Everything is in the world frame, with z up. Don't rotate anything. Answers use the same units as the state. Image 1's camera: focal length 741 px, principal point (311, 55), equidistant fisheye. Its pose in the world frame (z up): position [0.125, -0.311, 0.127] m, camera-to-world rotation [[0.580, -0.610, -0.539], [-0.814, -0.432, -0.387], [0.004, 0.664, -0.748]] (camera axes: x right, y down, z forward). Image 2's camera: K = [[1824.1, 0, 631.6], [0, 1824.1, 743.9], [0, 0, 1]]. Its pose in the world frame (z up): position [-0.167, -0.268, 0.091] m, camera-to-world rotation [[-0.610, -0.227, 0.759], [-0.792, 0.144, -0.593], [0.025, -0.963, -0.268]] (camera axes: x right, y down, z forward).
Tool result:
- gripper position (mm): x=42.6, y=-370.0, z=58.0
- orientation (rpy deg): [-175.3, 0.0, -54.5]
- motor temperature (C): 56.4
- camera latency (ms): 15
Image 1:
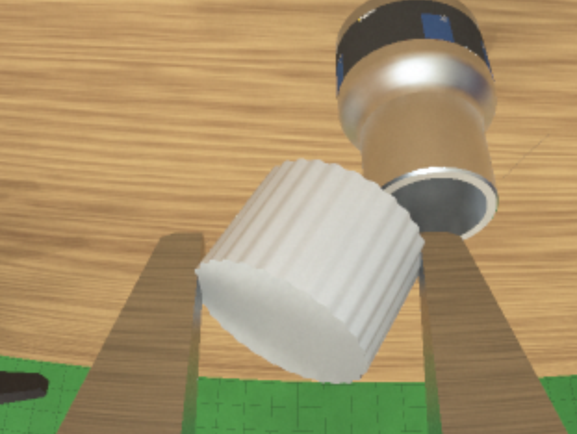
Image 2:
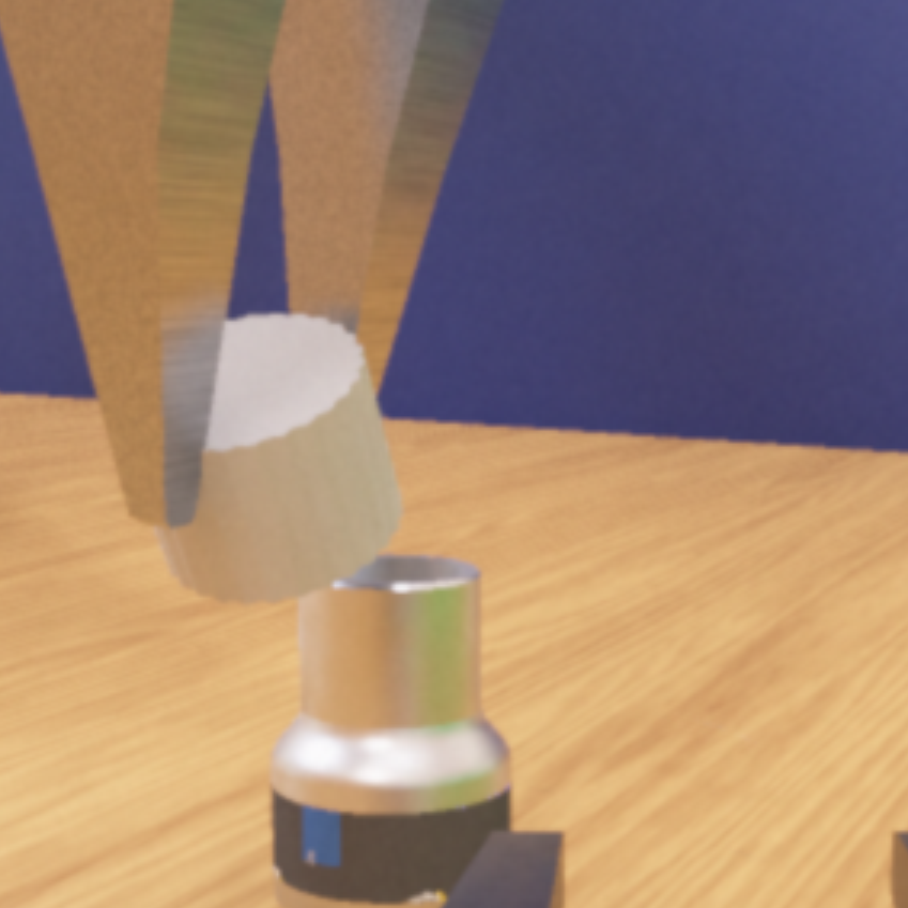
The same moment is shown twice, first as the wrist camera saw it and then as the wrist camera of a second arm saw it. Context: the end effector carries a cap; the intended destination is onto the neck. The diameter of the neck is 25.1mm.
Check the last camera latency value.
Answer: 15 ms
